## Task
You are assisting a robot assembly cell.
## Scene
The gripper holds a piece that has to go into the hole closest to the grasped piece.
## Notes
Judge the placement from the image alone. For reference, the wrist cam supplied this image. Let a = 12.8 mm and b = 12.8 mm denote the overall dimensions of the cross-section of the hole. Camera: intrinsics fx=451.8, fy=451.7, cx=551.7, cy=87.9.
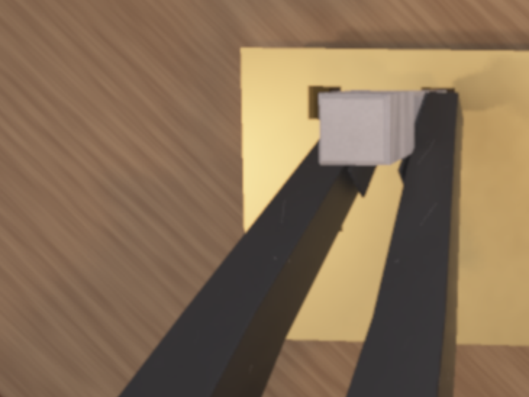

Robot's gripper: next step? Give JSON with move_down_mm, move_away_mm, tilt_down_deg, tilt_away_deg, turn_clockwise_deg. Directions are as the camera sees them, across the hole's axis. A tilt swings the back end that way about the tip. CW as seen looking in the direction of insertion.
{"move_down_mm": 0.1, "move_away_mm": 0.3, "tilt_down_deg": 0, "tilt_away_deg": 0, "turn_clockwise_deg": 0}

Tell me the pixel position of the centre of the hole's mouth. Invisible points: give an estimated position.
(437, 104)

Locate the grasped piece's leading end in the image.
(430, 106)

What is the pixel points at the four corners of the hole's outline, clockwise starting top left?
(420, 87), (455, 87), (455, 121), (420, 121)

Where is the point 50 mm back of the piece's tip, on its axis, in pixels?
(368, 125)

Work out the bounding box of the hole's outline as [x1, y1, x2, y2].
[420, 87, 455, 121]

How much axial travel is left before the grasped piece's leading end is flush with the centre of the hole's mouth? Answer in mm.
11 mm

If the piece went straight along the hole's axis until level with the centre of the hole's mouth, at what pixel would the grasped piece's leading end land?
(438, 104)

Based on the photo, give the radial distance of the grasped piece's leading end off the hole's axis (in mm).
0 mm
